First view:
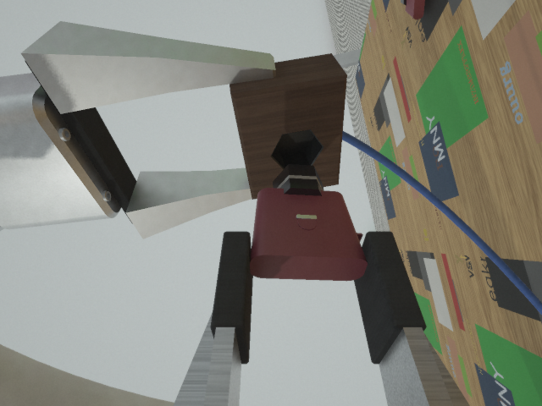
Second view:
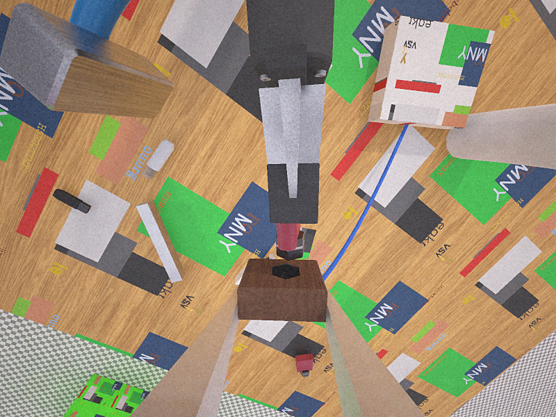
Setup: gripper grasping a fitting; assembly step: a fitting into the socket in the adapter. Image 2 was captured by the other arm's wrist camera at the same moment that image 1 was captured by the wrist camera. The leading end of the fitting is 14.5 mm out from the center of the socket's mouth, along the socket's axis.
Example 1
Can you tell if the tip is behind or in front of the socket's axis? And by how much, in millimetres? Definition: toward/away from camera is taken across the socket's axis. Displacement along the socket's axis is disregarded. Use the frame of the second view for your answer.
2.9 mm in front
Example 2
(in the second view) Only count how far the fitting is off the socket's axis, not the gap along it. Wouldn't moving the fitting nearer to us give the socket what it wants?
No
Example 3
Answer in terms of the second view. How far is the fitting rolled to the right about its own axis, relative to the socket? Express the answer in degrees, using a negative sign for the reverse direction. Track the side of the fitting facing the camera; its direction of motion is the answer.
-11
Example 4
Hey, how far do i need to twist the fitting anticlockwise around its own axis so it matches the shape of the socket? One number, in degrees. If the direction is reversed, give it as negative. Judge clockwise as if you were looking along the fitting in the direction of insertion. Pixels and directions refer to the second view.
11
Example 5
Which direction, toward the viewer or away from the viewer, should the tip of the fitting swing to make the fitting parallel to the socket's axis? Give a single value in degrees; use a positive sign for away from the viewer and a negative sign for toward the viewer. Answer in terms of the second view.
-7
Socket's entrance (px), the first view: (297, 151)
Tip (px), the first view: (297, 181)
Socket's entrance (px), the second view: (285, 270)
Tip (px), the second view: (290, 253)
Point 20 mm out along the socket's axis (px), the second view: (286, 243)
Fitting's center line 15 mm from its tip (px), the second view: (290, 232)
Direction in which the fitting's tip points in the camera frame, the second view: [0.04, 0.95, 0.32]
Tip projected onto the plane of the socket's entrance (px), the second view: (290, 273)
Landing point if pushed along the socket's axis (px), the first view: (290, 158)
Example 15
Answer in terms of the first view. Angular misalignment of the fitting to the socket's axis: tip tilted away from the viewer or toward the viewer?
Away
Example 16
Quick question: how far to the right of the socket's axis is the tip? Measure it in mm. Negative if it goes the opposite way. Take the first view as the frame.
-3.5
